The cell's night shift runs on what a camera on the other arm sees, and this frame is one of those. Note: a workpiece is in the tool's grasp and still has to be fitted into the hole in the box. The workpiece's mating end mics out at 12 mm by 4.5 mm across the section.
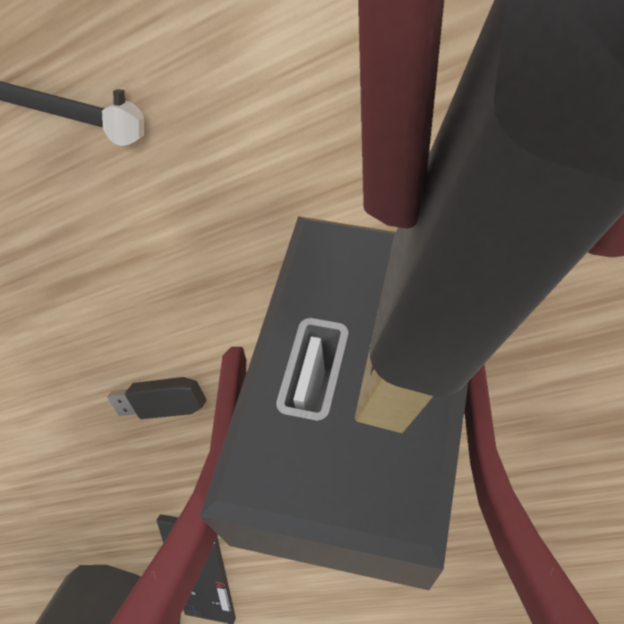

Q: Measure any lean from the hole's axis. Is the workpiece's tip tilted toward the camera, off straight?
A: No.
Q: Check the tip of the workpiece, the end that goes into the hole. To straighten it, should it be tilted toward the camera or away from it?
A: Toward the camera
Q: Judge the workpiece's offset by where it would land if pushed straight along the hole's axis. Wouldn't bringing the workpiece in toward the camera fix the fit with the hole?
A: No
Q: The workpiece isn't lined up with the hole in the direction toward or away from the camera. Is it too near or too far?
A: Too near
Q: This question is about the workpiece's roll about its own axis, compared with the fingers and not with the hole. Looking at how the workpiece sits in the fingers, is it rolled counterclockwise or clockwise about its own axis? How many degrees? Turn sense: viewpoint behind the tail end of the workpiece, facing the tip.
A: 0 degrees
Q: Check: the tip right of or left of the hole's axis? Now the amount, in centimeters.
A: Right, 0.84 cm
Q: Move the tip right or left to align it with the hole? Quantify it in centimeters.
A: Left, 0.84 cm
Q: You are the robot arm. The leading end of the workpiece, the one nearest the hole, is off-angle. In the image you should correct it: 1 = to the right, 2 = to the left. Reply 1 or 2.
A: 1
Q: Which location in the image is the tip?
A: (390, 366)
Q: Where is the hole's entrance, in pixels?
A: (313, 367)
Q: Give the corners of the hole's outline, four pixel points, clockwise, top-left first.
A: (306, 323), (341, 330), (320, 413), (283, 406)
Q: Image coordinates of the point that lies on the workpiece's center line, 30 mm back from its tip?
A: (525, 141)
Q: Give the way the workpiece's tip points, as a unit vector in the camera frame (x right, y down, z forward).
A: [-0.19, 0.47, 0.86]
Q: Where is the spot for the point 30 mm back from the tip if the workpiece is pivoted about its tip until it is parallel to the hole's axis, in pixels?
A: (409, 118)
